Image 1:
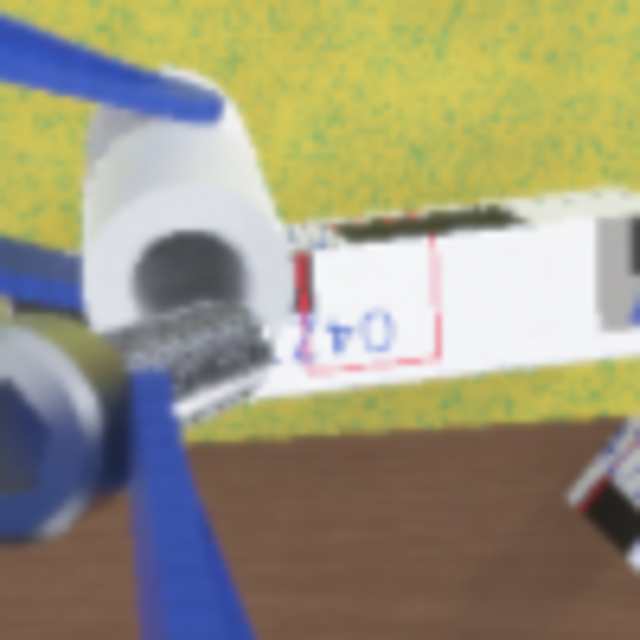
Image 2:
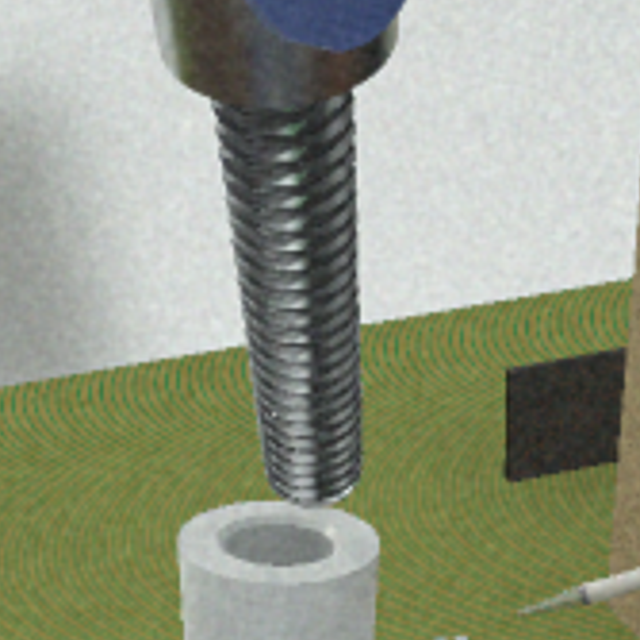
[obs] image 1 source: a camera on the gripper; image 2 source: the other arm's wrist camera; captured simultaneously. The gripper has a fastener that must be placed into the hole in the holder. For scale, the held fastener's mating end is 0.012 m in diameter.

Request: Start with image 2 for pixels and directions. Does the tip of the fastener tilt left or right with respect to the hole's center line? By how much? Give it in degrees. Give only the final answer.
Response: Right, 5 deg
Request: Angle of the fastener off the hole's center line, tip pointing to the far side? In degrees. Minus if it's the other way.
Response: 27
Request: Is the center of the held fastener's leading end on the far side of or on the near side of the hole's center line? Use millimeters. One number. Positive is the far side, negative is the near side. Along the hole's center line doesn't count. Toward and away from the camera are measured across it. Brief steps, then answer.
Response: Image 2: tip at (314, 471), hole at (279, 538)
Image 1: tip at (225, 351), hole at (189, 288)
Let g be the gap along the axis, d the offset away from image 2's camera, and s the offset to the right in image 2
s ≈ 4.1 mm
In image 2 it looks 7.8 mm out along the axis: 0.92 g + 0.39 d - 0.01 s = 7.8
In image 1 it looks 2.7 mm across the axis (right is positive): 0.9 d - 0.43 s = 2.7
Solving: g = 6.4 mm, d = 5.0 mm
Final answer: 5.0
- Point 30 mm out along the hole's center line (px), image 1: (206, 386)
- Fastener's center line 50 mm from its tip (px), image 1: (23, 428)
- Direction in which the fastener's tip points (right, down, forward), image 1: [0.39, -0.19, 0.90]
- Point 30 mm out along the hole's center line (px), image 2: (279, 250)
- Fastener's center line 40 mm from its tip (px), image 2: (284, 114)
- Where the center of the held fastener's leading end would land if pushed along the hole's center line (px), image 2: (313, 523)
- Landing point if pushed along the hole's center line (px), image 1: (221, 331)
